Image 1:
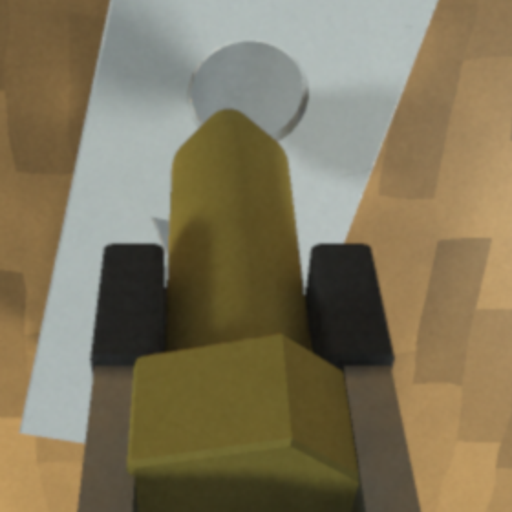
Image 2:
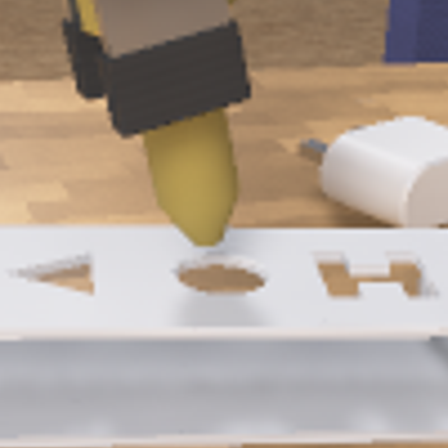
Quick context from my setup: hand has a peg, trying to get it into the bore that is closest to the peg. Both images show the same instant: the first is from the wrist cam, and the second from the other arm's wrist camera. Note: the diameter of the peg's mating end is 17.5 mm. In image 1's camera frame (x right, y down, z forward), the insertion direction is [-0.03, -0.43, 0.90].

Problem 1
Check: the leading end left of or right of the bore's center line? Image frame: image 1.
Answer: Left
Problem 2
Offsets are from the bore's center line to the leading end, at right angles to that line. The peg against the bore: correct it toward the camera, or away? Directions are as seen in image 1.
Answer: toward the camera
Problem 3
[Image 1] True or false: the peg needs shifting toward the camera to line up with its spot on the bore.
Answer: True
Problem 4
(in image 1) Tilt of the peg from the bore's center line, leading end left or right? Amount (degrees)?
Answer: 4° right
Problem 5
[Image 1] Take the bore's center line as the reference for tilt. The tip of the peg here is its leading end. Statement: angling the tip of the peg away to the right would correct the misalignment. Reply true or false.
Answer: false
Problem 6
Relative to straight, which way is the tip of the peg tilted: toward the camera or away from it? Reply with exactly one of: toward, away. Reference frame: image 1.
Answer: toward
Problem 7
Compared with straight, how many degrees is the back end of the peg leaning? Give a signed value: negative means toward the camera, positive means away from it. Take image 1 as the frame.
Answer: +14°
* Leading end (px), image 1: (228, 124)
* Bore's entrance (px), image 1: (248, 96)
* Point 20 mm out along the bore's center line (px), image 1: (259, 153)
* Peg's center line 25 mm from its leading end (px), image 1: (233, 244)
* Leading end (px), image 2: (208, 239)
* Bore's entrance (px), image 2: (221, 273)
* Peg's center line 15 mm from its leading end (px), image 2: (194, 175)
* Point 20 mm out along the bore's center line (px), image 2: (227, 183)
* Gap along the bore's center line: 6.3 mm
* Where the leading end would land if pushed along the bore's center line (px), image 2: (206, 267)
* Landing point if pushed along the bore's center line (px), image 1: (226, 107)
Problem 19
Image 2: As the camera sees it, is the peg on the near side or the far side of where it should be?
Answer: the far side
